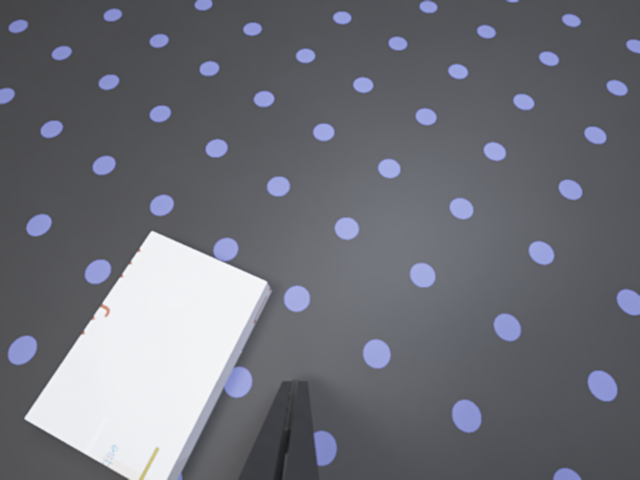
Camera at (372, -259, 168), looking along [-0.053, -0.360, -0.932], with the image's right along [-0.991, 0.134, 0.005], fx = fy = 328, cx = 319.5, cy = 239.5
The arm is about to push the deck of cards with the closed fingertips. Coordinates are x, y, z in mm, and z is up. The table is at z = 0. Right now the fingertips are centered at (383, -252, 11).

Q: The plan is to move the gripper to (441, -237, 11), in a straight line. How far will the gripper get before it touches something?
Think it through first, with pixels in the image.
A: Path of the gripper's tip: (295, 388) to (158, 448)
Height above the table: 11 mm to 11 mm
After 37 mm, a finger hits the deck of cards at (199, 417).
Answer: About 37 mm
